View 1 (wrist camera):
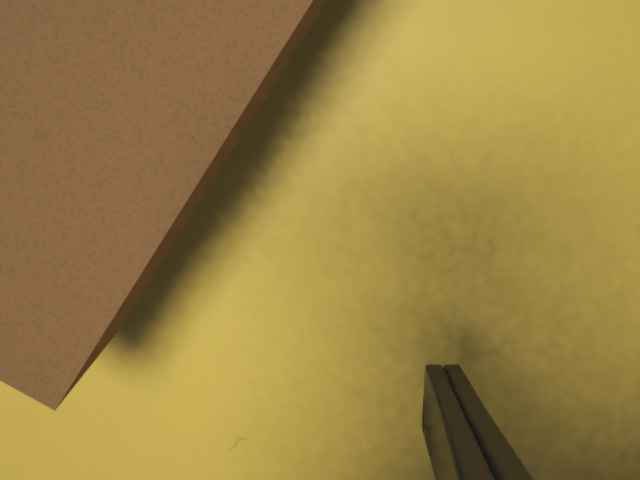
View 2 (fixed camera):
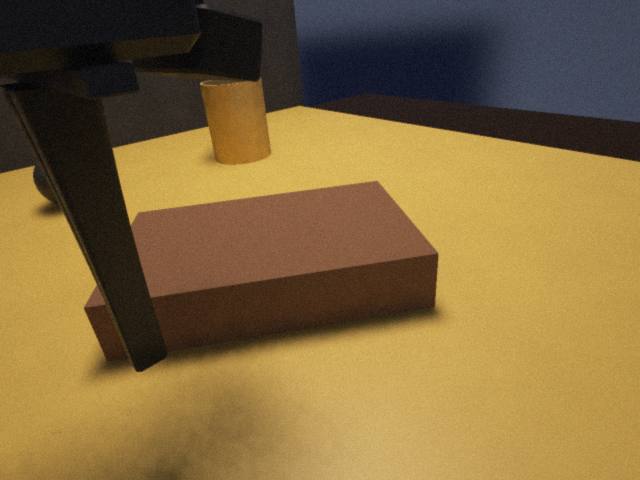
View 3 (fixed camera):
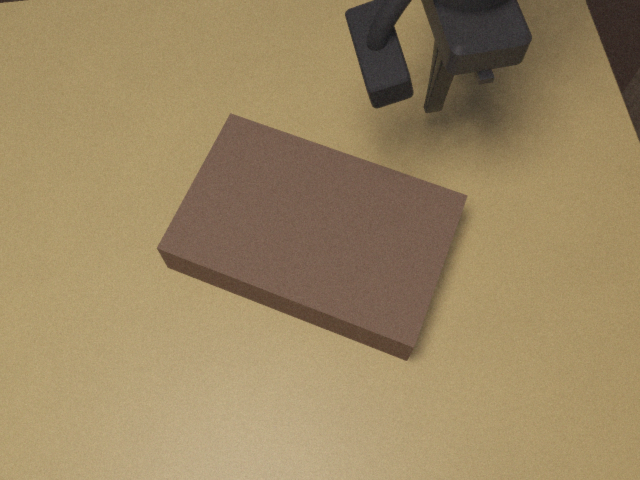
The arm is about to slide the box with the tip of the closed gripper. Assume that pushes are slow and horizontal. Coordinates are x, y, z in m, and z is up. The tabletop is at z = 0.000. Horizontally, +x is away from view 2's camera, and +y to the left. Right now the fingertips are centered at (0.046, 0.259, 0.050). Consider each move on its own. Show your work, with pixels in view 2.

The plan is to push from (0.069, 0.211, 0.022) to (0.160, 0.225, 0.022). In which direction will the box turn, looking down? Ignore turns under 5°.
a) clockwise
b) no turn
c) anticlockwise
Center of mass: (268, 253)
Path: (273, 362) to (265, 270)
Looking along the push, its line passes 0.003 m left of the center of mass.
That leaves almost no lever to turn it.
Answer: b

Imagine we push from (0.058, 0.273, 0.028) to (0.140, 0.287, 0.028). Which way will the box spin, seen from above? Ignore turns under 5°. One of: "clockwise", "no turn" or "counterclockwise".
Center of mass: (268, 253)
Path: (143, 379) to (170, 285)
Looking along the push, its line passes 0.067 m left of the center of mass.
Pushing on the left turns it clockwise.
Answer: clockwise

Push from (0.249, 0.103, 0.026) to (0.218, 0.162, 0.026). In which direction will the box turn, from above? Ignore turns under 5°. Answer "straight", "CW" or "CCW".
Center of mass: (268, 253)
Path: (412, 203) to (348, 222)
The line of the push goes through the center of mass.
That leaves almost no lever to turn it.
Answer: straight
